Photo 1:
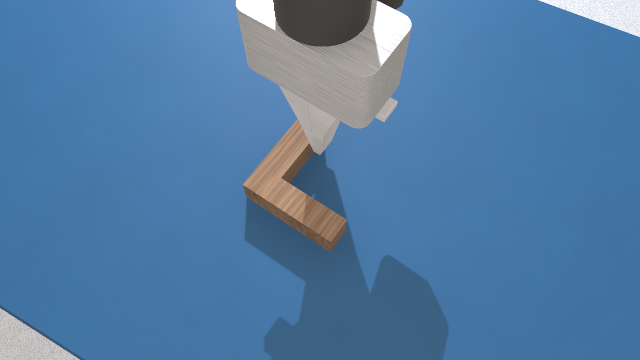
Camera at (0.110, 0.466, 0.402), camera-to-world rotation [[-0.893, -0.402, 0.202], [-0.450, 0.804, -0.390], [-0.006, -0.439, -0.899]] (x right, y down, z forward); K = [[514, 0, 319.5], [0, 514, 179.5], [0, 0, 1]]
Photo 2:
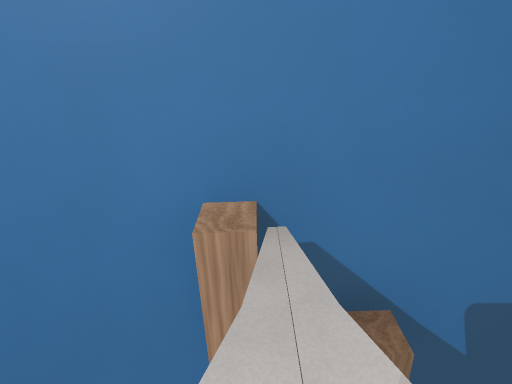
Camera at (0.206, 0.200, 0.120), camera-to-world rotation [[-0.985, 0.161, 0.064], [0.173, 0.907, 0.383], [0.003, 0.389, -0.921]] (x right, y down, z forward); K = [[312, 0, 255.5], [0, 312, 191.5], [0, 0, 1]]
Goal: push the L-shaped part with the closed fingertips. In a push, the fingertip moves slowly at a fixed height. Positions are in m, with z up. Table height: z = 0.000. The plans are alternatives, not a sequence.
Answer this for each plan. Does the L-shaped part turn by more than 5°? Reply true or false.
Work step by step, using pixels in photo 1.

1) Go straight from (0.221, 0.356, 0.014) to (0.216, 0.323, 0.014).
Center of mass: (293, 183)
Path: (260, 226) to (285, 195)
Looking along the push, its line passes 0.001 m right of the center of mass.
That leaves almost no lever to turn it.
Answer: false

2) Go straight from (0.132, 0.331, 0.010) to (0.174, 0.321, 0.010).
Center of mass: (293, 183)
Path: (373, 248) to (331, 215)
Looking along the push, its line passes 0.001 m left of the center of mass.
That leaves almost no lever to turn it.
Answer: false

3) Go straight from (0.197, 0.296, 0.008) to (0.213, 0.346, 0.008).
Center of mass: (293, 183)
Path: (321, 181) to (276, 222)
Looking along the push, its line passes 0.013 m left of the center of mass.
Pushing on the left turns it clockwise.
Answer: true

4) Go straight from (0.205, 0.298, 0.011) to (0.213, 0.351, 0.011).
Center of mass: (293, 183)
Path: (311, 178) to (273, 226)
Looking along the push, its line passes 0.008 m left of the center of mass.
Pushing on the left turns it clockwise.
Answer: true

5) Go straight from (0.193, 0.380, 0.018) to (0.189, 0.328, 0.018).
Center of mass: (293, 183)
Path: (275, 266) to (312, 212)
Looking along the push, its line passes 0.028 m right of the center of mass.
Pushing on the right turns it counterclockwise.
Answer: true

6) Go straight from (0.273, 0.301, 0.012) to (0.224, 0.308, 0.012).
Center of mass: (293, 183)
Path: (240, 149) to (285, 178)
Looking along the push, its line passes 0.001 m left of the center of mass.
That leaves almost no lever to turn it.
Answer: false

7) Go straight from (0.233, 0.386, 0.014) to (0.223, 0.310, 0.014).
Center of mass: (293, 183)
Path: (227, 251) to (285, 179)
Looking along the push, its line passes 0.007 m left of the center of mass.
Pushing on the left turns it clockwise.
Answer: true

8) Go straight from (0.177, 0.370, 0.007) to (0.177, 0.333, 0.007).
Center of mass: (293, 183)
Path: (301, 266) to (322, 228)
Looking along the push, its line passes 0.039 m right of the center of mass.
Pushing on the right turns it counterclockwise.
Answer: true
